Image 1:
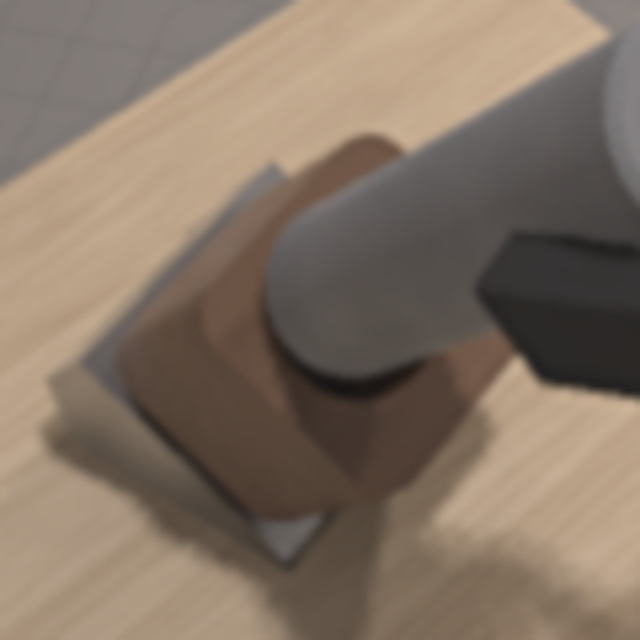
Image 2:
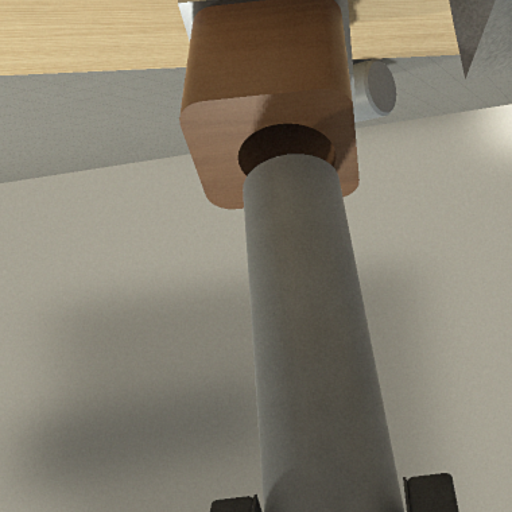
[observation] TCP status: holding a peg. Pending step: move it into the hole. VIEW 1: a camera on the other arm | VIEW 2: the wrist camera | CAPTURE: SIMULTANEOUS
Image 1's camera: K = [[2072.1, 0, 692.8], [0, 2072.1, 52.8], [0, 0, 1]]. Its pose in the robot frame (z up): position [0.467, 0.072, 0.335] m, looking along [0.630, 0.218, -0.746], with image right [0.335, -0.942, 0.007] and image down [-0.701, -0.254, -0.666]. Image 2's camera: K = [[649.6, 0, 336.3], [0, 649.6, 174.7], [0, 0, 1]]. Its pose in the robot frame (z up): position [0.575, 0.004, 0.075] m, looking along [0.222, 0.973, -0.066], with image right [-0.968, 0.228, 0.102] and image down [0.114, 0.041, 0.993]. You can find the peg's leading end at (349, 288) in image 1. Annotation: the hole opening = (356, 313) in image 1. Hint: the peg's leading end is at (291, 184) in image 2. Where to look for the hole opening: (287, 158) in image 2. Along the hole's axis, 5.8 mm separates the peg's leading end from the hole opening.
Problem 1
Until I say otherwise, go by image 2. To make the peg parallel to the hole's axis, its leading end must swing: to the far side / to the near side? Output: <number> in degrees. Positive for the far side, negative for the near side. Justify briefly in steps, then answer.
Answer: If it were straight, the peg would be seen about 49° from end-on
It's seen about 49° from end-on
Its tail end leans 49 - 49 = 0°
Answer: 0

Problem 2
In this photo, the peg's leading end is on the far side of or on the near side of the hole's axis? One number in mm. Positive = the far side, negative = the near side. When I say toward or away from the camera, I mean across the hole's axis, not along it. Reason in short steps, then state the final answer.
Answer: Image 2: leading end at (291, 184), hole at (287, 158)
Image 1: leading end at (349, 288), hole at (356, 313)
Let g be the gap along the axis, d the offset away from image 2's camera, and s the offset to the right in image 2
s ≈ 1.0 mm
In image 2 it looks 7.4 mm out along the axis: 0.73 g + 0.69 d = 7.4
In image 1 it looks -4.1 mm across the axis (down is positive): -0.96 d + 0.27 s = -4.1
Solving: g = 5.8 mm, d = 4.6 mm
Answer: 4.6

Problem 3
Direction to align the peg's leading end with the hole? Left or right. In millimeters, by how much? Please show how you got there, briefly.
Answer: Leading end at (291, 184), hole at (287, 158)
Gap along the axis ≈ 5.8 mm
Pushed straight in, it lands at (290, 169)
Its miss has a component of 3.3 px right
Scale that way ≈ 3.38 px/mm
Offset = 3.3 / 3.38 = 1.0 mm
Answer: 1.0 mm left

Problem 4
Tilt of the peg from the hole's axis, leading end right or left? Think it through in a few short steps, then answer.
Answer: Leading end at (291, 184)
50 mm back along its center line: (311, 339)
If it were straight, that would be at (295, 339)
The difference has a component of 16.1 px right
At about 4.13 px/mm, that's 16.1 / 4.13 = 3.9 mm
Its tail end leans asin(3.9 / 50) = 4° that way, so its leading end points left
Answer: left
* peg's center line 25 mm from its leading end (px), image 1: (405, 263)
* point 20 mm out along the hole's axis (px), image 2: (288, 212)
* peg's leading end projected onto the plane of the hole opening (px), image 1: (334, 295)

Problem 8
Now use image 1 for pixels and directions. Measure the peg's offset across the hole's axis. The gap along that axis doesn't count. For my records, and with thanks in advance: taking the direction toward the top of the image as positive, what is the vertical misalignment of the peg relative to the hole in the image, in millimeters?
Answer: +4.2 mm

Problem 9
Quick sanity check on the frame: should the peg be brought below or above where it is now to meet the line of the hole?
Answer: Below
